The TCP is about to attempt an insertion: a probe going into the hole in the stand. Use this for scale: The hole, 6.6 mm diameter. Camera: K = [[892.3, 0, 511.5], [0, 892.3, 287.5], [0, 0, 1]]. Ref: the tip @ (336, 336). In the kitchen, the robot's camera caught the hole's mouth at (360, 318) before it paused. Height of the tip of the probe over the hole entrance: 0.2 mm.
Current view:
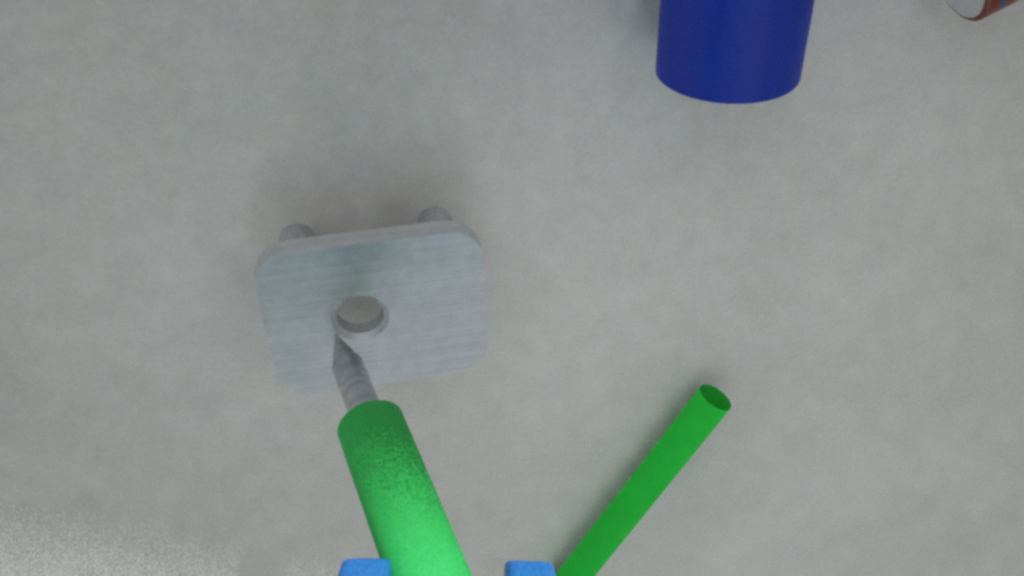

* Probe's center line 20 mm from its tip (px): (374, 436)
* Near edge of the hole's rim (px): (359, 299)
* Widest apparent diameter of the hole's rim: 48 px
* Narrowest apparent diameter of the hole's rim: 36 px
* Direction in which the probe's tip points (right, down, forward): [-0.38, -0.58, 0.72]
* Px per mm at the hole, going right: 7.3
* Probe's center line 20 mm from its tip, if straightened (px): (342, 442)
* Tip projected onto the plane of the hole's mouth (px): (336, 335)
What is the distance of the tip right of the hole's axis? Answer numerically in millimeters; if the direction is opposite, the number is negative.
-3.4
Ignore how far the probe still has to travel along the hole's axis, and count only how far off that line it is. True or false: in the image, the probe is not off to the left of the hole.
False
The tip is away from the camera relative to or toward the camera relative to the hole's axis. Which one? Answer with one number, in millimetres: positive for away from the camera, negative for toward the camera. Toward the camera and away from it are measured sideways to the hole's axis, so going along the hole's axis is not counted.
+2.9
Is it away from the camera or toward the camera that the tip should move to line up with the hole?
Toward
